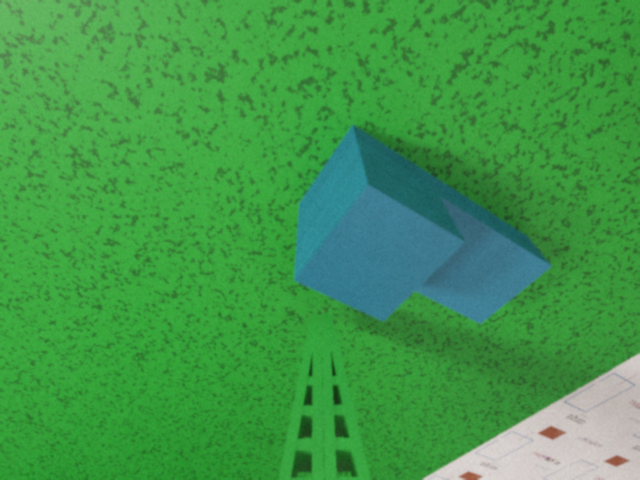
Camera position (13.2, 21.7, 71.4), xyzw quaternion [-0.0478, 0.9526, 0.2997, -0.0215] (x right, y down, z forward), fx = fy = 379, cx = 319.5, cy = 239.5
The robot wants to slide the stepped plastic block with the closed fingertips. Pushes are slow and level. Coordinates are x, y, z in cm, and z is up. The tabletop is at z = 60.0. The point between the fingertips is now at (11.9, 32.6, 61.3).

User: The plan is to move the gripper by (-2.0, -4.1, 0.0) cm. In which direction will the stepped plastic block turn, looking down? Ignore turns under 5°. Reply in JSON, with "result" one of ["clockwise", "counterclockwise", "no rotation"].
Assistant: {"result": "no rotation"}
